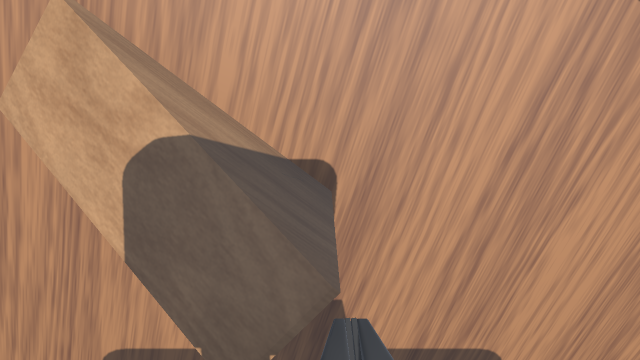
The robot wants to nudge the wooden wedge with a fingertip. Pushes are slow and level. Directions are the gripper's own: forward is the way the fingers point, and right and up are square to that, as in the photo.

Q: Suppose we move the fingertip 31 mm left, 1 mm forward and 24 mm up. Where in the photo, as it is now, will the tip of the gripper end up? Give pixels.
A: (224, 245)

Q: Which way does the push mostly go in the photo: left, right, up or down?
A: left

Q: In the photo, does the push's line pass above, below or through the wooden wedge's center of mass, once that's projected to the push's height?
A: Through it

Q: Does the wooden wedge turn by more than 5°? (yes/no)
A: no

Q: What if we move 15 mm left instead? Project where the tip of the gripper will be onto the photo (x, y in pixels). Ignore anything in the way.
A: (293, 324)
